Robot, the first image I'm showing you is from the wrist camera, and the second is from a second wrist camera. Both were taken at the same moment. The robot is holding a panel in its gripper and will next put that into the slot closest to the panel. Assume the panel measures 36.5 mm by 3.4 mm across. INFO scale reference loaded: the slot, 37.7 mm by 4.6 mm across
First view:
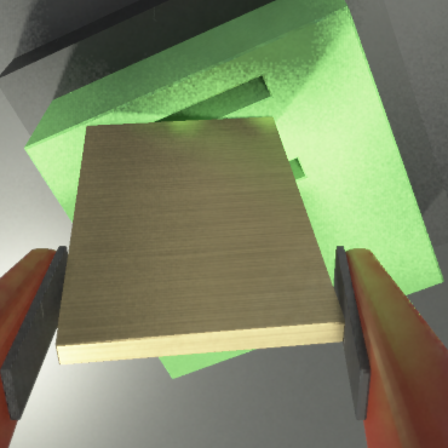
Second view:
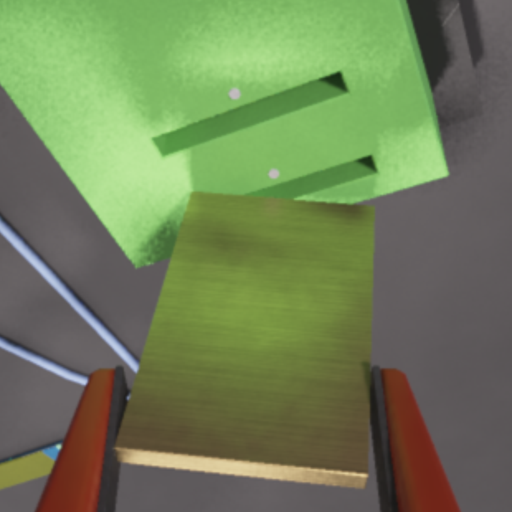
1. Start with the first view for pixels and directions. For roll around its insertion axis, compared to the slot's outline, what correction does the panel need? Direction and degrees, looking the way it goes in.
Counterclockwise 23°

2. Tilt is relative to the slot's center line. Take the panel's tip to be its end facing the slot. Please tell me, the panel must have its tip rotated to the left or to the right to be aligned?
To the right.

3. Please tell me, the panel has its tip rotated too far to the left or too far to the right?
Too far to the left.

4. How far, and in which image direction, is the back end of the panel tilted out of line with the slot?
6° to the right

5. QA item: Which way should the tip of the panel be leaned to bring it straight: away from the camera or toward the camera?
The tip should be leaned 3° away from the camera.

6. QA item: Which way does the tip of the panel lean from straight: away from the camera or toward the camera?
The tip leans 3° toward the camera.

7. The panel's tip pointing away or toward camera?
toward
